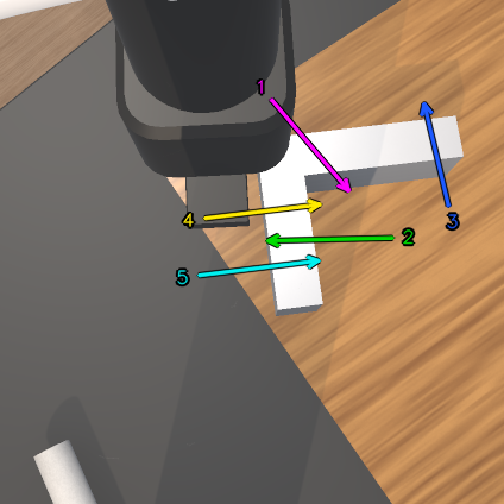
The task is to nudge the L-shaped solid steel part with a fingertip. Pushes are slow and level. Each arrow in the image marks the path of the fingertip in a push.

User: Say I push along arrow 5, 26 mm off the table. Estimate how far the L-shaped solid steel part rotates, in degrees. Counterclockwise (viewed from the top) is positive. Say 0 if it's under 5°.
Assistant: 18
